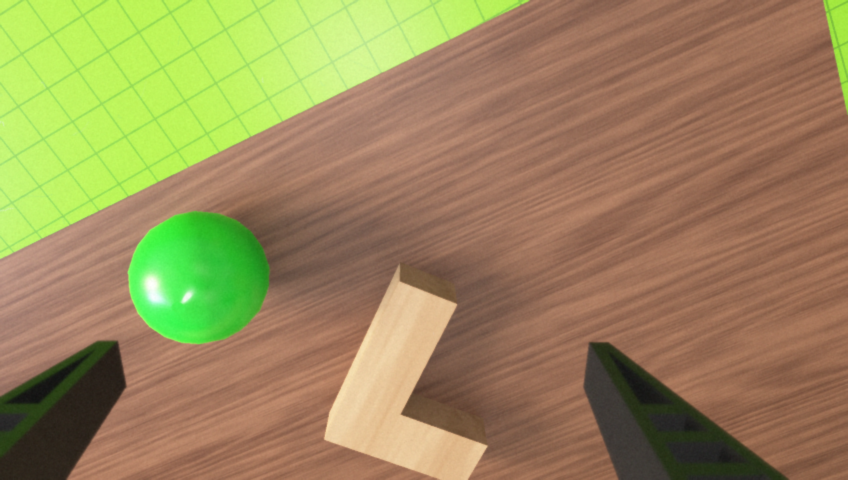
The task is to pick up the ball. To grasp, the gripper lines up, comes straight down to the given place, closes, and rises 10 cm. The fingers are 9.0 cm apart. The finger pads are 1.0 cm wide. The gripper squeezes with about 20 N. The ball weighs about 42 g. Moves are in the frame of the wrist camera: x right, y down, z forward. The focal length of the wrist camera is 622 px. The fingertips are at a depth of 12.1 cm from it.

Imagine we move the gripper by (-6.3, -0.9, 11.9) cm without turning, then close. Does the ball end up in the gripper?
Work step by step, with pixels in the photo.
Open fingertips: (110, 278) and (344, 279)
Their height above the table: 2.8 cm
Way in: clear.
The fingers overlap it by 2.3 cm from their tips.
Width at the pads: 5.0 cm
Once gripped, the pads press on it about 10° from head-on.
Weight: about 42 g
Center of mass: (201, 277), 0.1 cm horizontally from the middle of where it's gripped
The pads can hold that.
Answer: Yes

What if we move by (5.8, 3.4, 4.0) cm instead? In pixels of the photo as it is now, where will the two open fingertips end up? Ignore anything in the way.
(424, 466) and (770, 466)

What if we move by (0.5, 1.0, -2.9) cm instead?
(60, 472) and (669, 471)
